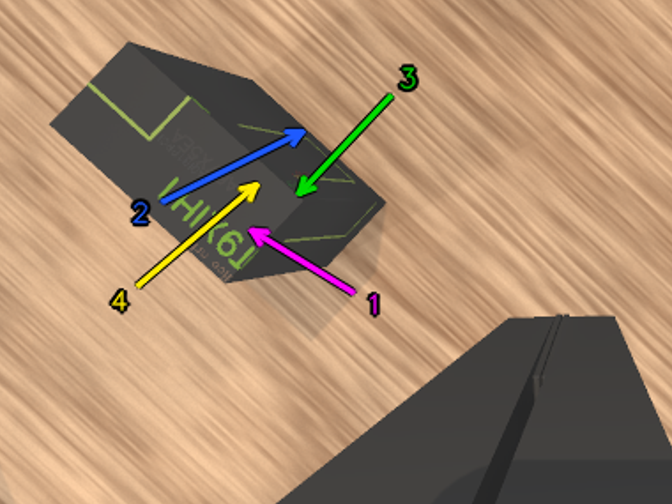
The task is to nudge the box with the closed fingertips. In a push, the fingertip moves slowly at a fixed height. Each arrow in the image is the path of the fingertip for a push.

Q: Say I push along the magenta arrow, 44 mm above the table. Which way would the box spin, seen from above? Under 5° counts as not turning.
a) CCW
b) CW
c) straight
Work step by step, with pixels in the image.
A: The push goes from [352, 292] to [251, 230].
In the image, it goes mostly left.
The center of mass is at [240, 168]. Projected to the push's height, it's at [228, 167].
The push's line passes below the center of mass.
Pushing left, below the center of mass, turns it clockwise.
Answer: b
